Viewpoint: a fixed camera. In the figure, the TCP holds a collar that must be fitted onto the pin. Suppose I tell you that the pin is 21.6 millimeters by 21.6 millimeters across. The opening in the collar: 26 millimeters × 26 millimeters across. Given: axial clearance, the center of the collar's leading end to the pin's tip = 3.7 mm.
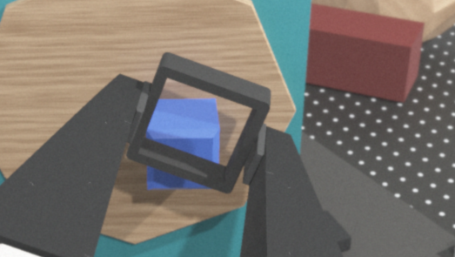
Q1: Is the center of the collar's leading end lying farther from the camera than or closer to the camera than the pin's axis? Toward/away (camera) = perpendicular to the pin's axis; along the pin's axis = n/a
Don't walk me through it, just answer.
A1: Closer
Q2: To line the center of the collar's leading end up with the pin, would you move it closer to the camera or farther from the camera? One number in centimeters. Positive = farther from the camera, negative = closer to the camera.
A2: +1.82
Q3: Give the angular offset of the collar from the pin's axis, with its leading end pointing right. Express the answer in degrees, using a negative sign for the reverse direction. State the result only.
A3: +8
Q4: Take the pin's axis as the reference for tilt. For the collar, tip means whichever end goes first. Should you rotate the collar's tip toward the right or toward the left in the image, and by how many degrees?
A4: Toward the left, 8°
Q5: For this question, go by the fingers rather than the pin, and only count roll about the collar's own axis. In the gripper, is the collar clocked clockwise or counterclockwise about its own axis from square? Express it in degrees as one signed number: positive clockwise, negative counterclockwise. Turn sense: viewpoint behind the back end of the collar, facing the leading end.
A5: 0
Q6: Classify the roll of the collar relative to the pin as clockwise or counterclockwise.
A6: Clockwise
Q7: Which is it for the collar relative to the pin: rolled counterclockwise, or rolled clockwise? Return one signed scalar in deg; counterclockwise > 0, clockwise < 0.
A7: -19
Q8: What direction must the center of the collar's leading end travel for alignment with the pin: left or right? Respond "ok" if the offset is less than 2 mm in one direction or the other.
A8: Left
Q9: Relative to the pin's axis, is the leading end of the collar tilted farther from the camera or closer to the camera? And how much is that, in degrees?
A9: 1° farther
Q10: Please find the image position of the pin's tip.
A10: [183, 163]
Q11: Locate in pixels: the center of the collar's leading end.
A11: [199, 115]
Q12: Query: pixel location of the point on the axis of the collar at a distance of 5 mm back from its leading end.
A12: [197, 124]
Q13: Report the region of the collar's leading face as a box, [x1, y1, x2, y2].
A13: [129, 49, 272, 177]
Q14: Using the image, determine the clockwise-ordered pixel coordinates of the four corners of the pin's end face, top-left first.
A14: [153, 138], [213, 137], [212, 187], [153, 188]
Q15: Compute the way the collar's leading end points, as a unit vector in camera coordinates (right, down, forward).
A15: [0.14, -0.49, 0.86]
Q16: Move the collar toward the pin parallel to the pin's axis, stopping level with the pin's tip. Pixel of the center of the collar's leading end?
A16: [198, 109]
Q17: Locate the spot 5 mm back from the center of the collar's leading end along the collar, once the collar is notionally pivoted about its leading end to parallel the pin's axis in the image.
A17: [200, 124]
